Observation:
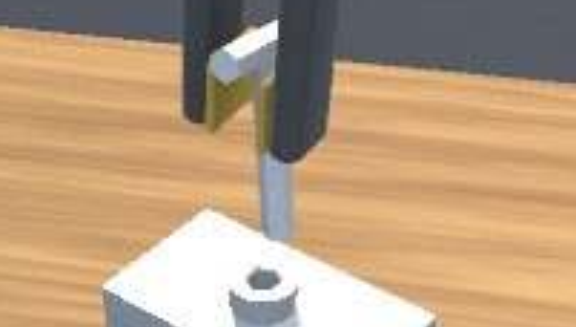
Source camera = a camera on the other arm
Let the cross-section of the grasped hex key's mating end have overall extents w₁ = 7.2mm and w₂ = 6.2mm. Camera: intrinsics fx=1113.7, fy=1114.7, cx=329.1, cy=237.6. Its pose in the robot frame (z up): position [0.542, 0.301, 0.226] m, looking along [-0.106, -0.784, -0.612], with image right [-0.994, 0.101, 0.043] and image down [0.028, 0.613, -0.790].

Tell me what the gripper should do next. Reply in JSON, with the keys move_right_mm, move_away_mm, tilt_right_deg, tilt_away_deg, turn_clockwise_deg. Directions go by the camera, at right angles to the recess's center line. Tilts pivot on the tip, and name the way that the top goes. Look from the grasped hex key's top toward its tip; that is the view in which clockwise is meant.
{"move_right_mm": -3.2, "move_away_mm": -1.3, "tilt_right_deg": 4, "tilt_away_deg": -11, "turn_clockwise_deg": 5}
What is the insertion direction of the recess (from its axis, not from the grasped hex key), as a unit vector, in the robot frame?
[0.00, 0.00, -1.00]
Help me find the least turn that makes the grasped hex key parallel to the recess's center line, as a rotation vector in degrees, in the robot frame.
[-11, -3, 0]
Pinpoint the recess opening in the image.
(263, 278)
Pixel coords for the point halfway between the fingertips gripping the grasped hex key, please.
(254, 125)
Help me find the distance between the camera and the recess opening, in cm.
24.4 cm
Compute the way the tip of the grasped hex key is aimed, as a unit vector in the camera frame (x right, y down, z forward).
[0.03, 0.89, 0.46]
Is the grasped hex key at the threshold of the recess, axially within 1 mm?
No
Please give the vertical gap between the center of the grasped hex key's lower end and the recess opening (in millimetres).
11
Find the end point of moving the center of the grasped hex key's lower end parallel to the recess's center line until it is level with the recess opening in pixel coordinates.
(278, 275)
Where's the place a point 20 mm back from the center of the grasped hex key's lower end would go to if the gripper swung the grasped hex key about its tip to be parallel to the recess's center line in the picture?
(280, 157)
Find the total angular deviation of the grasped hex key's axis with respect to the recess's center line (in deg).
11
